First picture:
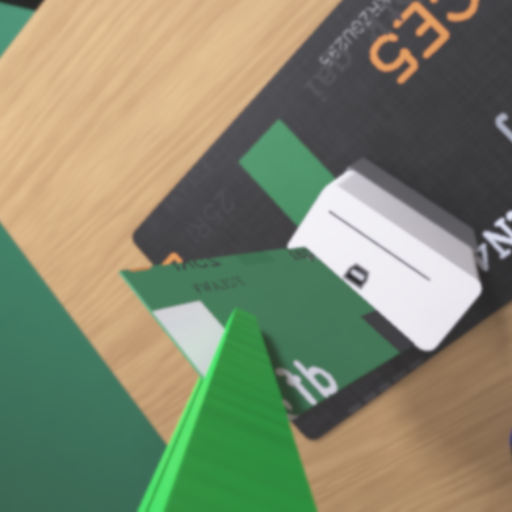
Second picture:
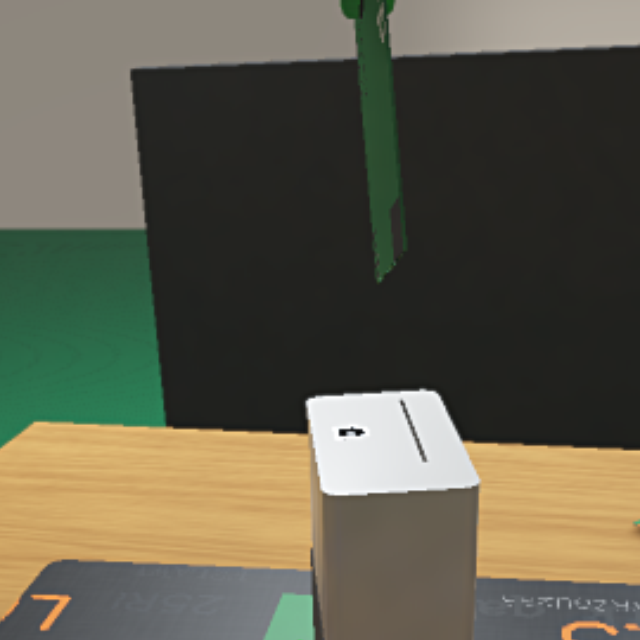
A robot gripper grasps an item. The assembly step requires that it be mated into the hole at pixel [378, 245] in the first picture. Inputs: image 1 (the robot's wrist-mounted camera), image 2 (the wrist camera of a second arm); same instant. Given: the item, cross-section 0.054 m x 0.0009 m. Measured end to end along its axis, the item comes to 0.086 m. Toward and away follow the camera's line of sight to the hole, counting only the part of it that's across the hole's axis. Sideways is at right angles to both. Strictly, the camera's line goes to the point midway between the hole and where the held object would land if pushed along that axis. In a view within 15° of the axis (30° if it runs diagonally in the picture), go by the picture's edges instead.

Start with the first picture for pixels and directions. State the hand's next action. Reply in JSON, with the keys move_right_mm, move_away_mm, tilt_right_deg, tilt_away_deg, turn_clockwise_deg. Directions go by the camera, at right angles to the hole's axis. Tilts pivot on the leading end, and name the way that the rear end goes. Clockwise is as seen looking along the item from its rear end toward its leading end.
{"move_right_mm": 0.7, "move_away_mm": -6.2, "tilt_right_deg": 21, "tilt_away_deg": 1, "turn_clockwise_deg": 2}
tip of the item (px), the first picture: (355, 291)
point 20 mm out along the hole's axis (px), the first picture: (373, 257)
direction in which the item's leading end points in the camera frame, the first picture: [0.59, 0.01, 0.81]
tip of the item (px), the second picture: (390, 268)
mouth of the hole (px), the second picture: (412, 428)
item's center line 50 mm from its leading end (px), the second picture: (374, 73)
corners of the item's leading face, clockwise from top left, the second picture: (402, 252), (406, 251), (380, 283), (377, 283)
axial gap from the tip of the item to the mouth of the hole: 45.7 mm
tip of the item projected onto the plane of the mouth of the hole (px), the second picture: (391, 430)
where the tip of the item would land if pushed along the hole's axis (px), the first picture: (372, 256)
